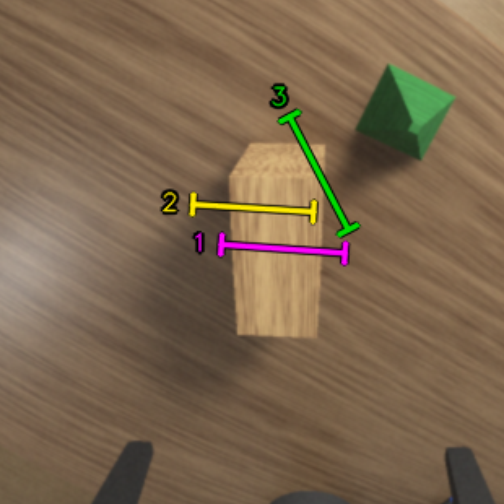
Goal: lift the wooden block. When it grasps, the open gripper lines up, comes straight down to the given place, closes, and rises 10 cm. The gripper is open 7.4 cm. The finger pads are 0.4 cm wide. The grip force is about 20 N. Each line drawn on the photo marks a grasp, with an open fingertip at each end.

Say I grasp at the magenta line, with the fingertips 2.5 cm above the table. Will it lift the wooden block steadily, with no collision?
Yes.
